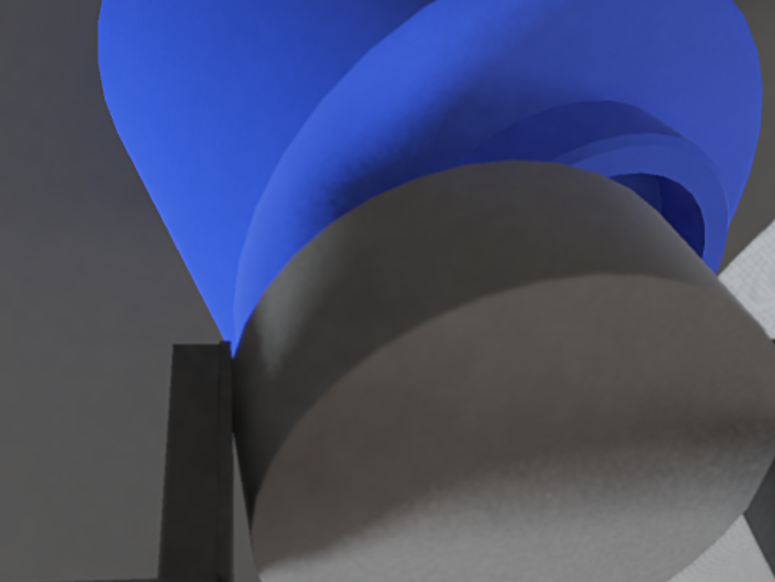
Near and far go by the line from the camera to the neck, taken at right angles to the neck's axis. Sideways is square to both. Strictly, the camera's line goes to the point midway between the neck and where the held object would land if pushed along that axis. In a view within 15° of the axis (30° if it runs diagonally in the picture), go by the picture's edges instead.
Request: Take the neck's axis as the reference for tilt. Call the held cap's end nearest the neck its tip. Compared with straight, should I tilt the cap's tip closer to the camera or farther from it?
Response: Closer to the camera.
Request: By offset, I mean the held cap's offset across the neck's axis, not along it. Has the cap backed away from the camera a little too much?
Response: No
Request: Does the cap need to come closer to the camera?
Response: No.
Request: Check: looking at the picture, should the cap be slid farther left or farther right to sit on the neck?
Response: Farther right
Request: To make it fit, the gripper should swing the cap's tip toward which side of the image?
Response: Left
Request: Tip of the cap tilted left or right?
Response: Right
